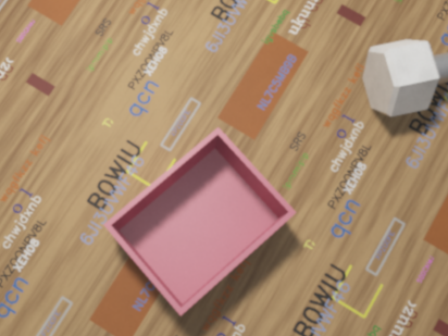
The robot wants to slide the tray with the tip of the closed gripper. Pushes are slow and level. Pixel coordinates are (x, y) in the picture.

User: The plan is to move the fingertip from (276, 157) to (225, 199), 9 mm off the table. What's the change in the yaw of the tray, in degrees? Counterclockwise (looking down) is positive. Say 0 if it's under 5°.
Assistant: 0
